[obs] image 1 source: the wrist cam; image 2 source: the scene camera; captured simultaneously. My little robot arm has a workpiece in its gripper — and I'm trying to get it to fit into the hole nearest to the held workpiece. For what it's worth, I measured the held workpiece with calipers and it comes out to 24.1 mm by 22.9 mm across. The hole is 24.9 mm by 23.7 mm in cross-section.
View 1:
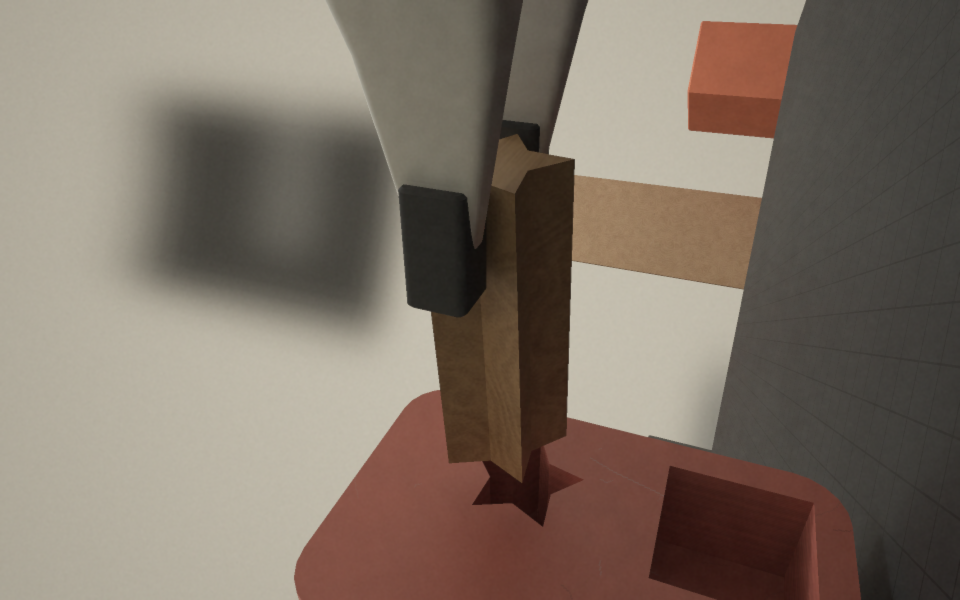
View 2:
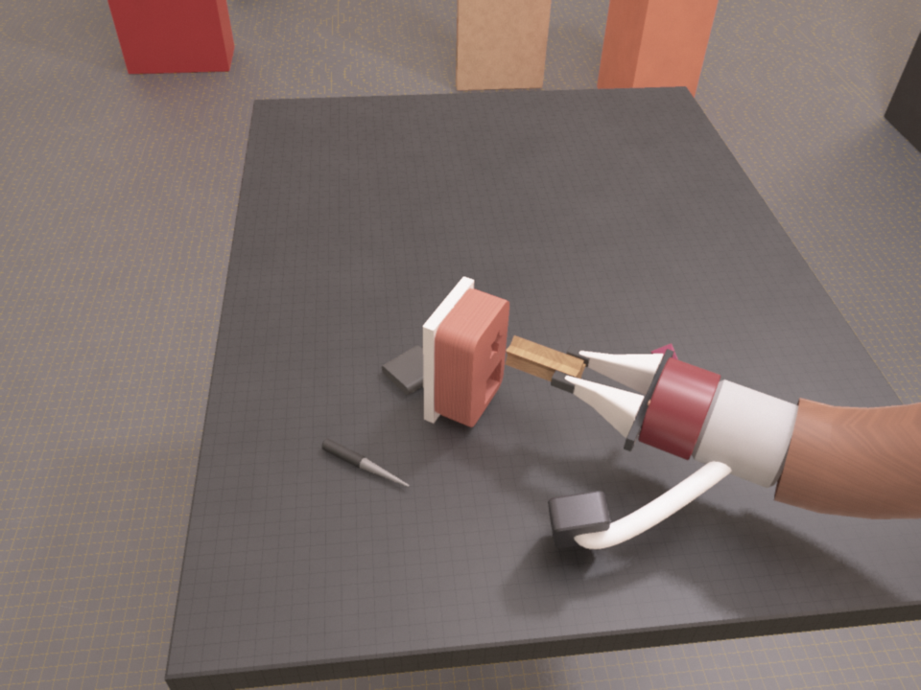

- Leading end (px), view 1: [503, 435]
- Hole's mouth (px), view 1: [523, 477]
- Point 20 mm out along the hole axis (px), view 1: [524, 408]
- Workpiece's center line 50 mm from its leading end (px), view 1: [492, 208]
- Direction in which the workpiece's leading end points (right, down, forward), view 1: [0.05, 0.83, 0.56]
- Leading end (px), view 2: [511, 349]
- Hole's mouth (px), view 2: [496, 344]
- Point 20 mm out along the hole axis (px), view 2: [519, 352]
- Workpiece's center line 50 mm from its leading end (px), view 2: [570, 371]
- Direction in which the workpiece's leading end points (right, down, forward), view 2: [-0.88, -0.33, 0.35]
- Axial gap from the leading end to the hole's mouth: 14.4 mm
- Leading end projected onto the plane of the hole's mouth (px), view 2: [494, 343]
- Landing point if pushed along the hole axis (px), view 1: [503, 484]

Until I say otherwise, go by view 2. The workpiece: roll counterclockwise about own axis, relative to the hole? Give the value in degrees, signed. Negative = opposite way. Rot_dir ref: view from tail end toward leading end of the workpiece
0

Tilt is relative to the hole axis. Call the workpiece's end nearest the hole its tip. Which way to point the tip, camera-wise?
Toward the camera.

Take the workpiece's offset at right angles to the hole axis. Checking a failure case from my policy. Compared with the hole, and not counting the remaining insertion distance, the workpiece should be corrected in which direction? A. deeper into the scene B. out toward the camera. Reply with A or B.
A

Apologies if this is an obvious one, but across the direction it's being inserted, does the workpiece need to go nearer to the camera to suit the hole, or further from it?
further
